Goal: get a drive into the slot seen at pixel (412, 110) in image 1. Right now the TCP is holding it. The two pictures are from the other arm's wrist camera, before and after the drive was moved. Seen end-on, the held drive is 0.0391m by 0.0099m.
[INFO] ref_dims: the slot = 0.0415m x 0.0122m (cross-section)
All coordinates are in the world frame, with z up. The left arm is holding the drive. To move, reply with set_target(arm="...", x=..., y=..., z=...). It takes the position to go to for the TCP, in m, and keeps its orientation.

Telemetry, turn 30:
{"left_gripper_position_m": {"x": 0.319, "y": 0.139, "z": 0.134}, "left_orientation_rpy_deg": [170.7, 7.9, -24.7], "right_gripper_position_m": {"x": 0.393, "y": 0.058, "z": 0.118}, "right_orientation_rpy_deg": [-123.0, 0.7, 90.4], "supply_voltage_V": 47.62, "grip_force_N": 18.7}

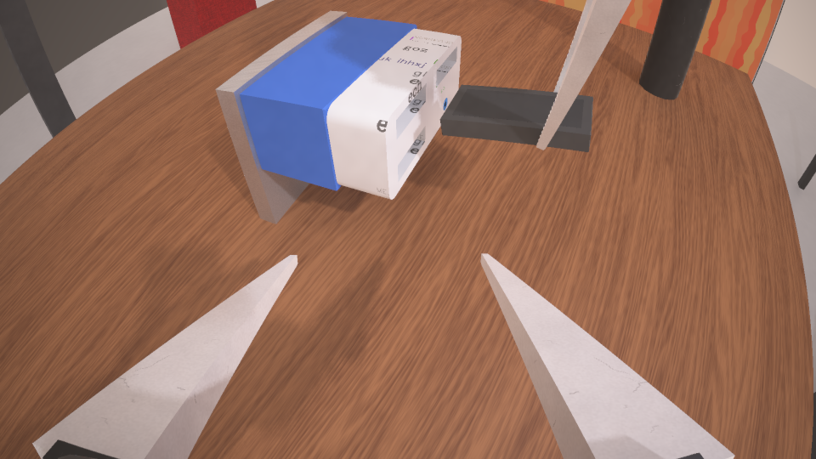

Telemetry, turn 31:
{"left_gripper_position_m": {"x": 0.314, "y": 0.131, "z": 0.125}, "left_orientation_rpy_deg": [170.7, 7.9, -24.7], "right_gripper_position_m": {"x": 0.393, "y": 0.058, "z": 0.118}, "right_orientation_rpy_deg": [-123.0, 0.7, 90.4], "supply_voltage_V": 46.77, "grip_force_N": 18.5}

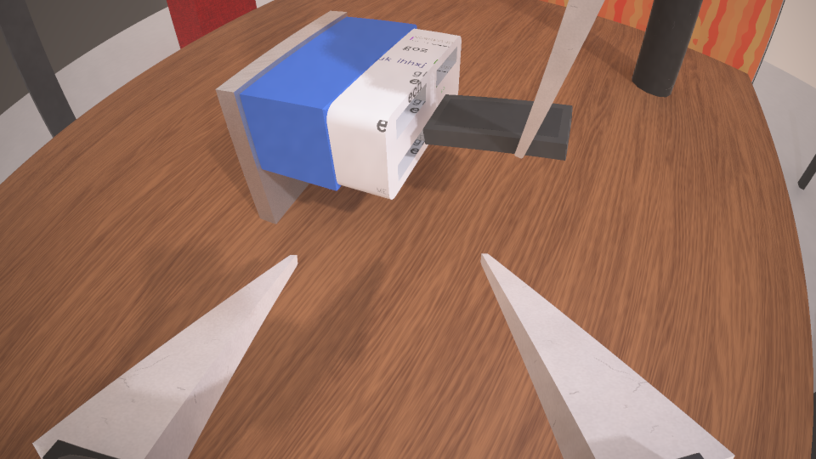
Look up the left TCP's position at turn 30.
{"x": 0.319, "y": 0.139, "z": 0.134}

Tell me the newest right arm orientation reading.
[-123.0, 0.7, 90.4]
